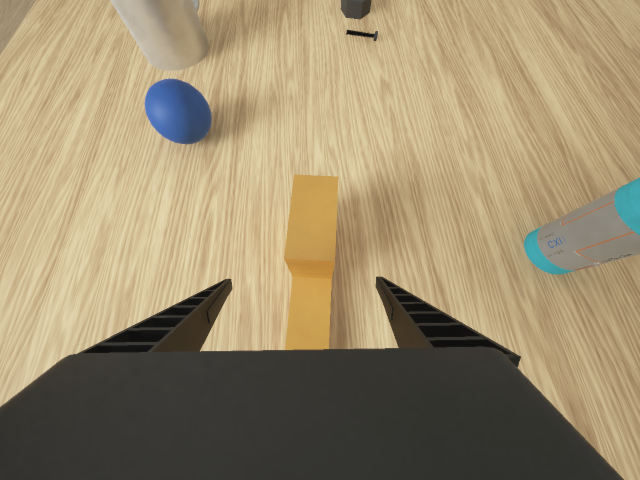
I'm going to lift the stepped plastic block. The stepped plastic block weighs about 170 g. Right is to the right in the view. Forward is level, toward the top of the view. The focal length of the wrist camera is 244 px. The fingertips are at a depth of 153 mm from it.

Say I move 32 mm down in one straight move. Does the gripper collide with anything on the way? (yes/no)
no

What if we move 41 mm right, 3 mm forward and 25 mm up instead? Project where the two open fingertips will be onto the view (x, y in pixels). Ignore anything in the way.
(294, 269) and (462, 266)
